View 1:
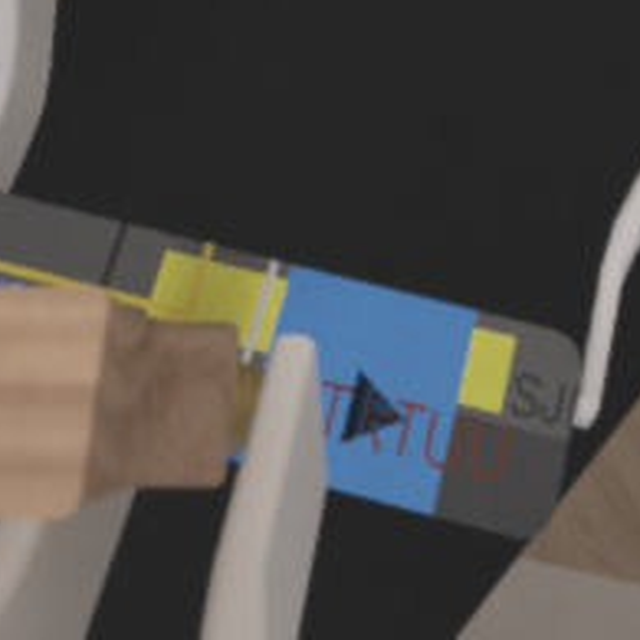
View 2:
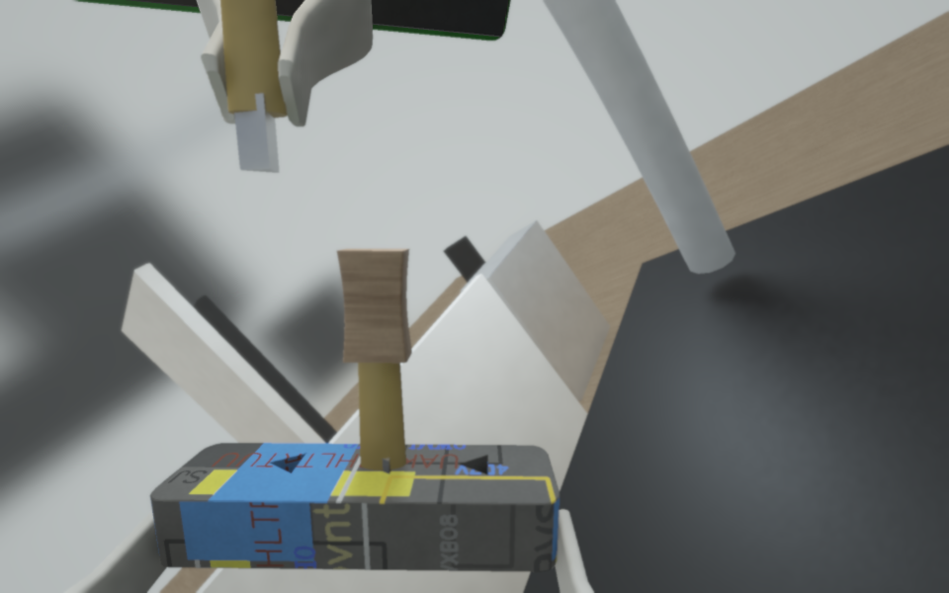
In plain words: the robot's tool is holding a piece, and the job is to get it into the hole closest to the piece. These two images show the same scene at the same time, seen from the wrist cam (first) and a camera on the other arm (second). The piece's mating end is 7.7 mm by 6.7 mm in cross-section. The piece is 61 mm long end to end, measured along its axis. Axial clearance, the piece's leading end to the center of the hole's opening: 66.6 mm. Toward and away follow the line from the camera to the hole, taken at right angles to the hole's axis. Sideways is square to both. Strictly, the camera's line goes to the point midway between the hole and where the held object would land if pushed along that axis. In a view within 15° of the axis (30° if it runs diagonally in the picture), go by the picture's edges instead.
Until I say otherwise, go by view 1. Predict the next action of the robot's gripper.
Turn the piece 13° clockwise, as seen from its back end. Then guide it straight in.
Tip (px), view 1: (251, 406)
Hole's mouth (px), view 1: (367, 410)
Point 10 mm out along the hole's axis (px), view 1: (355, 409)
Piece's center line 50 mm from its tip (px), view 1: (23, 400)
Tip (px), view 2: (263, 170)
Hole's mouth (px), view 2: (289, 462)
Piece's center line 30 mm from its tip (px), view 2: (249, 10)
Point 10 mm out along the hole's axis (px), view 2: (285, 423)
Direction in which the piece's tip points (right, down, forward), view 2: [0.00, 0.98, 0.18]
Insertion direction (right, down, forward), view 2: [0.00, 0.98, 0.18]
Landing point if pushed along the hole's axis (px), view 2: (289, 462)
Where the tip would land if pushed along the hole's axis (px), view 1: (368, 409)
